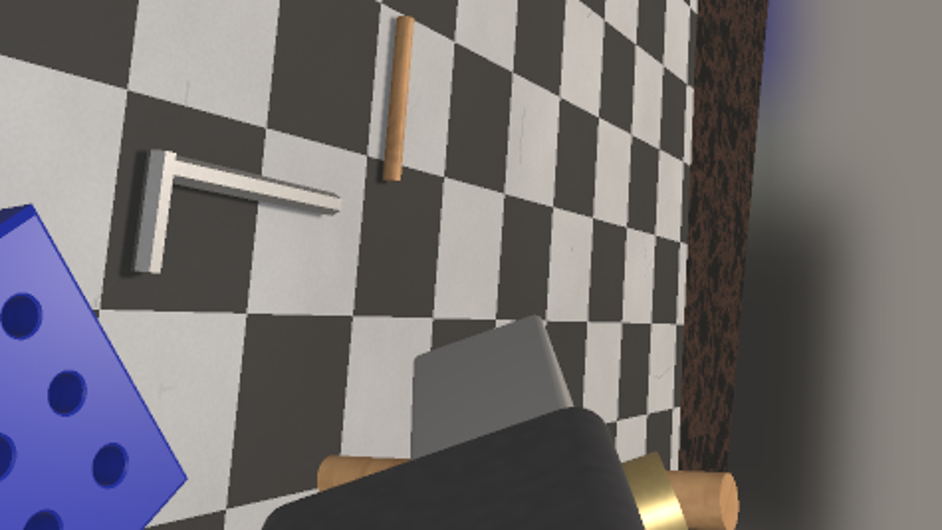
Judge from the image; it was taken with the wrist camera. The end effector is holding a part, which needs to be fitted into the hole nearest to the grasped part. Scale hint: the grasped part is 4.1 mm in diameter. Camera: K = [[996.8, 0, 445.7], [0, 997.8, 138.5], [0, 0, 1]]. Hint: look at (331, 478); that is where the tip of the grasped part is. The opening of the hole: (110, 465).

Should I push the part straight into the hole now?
Yes. It's lined up and straight, so slide it straight in.
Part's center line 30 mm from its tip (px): (629, 496)
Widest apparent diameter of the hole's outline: 41 px
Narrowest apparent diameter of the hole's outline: 31 px
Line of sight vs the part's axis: 50 deg
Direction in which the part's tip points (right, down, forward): [-0.83, 0.14, 0.54]
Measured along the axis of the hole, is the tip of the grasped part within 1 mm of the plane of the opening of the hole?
No
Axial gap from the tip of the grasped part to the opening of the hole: 32.3 mm
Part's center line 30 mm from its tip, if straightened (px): (626, 493)
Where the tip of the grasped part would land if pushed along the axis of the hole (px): (110, 466)
